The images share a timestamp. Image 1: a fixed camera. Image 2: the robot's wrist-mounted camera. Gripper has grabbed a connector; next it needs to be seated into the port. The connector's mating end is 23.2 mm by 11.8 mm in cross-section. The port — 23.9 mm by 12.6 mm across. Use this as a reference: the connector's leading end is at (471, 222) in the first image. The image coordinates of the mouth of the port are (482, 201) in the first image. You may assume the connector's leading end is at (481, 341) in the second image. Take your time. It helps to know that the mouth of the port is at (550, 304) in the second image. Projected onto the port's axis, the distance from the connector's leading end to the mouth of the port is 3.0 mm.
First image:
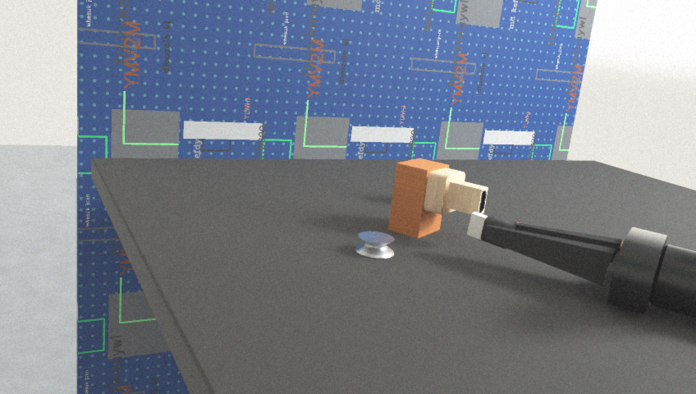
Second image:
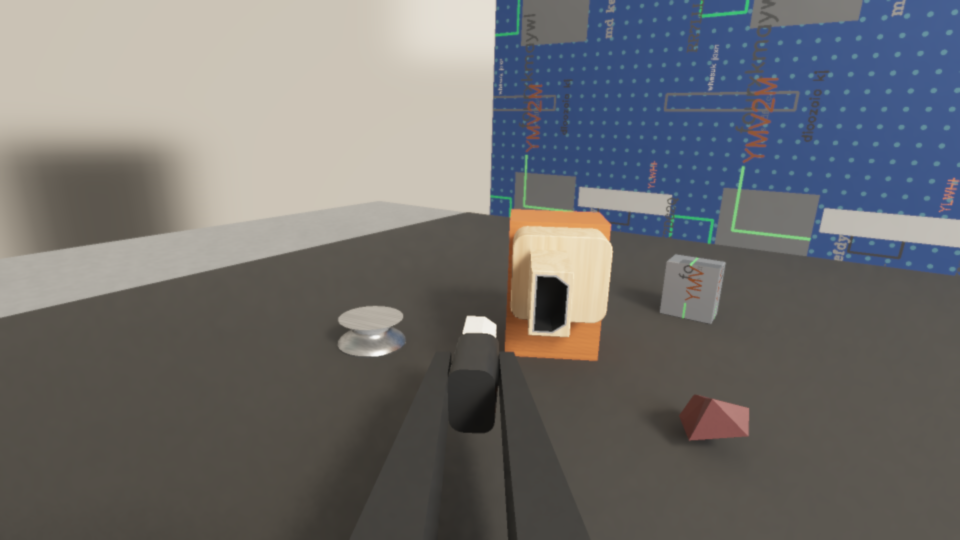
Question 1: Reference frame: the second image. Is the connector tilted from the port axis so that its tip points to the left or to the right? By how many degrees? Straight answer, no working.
0.3 degrees right
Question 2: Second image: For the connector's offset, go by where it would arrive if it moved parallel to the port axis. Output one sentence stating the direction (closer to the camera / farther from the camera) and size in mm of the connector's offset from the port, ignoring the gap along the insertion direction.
The connector is 16.4 mm farther from the camera.
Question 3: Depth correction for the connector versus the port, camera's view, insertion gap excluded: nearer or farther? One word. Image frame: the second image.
nearer
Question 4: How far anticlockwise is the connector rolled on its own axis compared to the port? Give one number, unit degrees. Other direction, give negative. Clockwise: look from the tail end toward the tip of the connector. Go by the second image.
+1.2
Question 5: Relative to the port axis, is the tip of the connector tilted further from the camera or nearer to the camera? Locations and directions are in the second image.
Nearer
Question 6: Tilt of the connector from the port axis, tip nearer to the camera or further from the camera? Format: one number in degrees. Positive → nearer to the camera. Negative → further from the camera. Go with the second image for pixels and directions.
+4.3
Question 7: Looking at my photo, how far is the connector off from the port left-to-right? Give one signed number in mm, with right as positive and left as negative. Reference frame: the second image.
-27.9 mm
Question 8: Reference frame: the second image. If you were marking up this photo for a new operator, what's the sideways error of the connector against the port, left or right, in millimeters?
Left, 27.9 mm
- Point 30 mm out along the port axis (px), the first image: (510, 208)
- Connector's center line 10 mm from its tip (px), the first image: (480, 225)
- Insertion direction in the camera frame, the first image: [-0.81, -0.23, 0.54]
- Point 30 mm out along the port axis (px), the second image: (555, 334)
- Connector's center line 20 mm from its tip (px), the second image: (477, 367)
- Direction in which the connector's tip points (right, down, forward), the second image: [0.09, -0.35, 0.93]
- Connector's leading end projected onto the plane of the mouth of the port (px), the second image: (482, 338)
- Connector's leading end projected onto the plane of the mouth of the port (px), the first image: (468, 221)
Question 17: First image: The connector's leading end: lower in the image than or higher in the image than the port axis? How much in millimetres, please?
23.6 mm lower
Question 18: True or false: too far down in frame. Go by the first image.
True
